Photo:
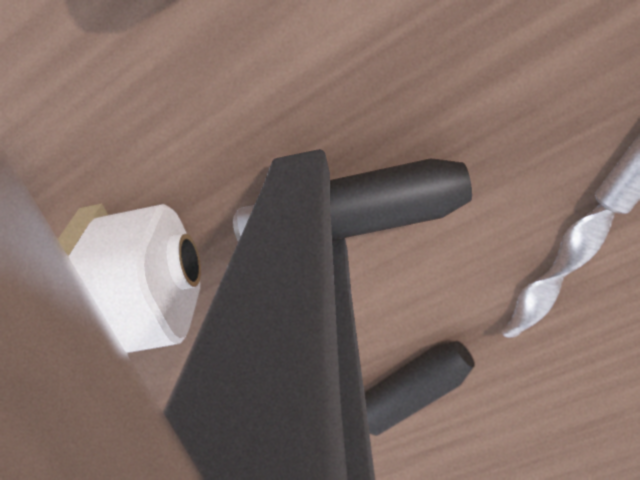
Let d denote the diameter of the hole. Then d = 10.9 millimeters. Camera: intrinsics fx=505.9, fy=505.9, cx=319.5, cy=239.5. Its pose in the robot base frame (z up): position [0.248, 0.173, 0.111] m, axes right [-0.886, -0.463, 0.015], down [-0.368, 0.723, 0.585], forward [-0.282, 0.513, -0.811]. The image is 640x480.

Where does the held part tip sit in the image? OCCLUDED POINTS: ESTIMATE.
(238, 229)

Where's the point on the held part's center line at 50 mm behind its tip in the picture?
(445, 186)

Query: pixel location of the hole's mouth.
(190, 260)

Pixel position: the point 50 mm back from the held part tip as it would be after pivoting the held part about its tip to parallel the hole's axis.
(446, 188)

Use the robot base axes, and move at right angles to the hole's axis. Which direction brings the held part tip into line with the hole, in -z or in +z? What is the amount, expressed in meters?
+z, 0.002 m

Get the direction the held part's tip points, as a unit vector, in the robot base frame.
[0.76, 0.65, 0.02]

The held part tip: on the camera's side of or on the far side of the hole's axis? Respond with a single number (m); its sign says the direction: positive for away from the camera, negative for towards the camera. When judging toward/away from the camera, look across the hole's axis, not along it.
-0.001

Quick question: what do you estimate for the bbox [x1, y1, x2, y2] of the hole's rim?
[180, 238, 198, 281]

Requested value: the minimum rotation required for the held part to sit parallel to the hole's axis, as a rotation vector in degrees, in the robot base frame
[-1, 1, 0]

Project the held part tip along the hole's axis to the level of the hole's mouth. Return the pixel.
(184, 240)

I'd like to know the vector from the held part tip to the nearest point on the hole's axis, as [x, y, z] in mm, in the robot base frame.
[-3.0, 3.6, 2.1]

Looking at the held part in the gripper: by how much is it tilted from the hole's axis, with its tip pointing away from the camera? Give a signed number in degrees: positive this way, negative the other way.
-0.9

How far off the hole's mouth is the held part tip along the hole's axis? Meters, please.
0.014 m

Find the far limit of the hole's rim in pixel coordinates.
(197, 258)
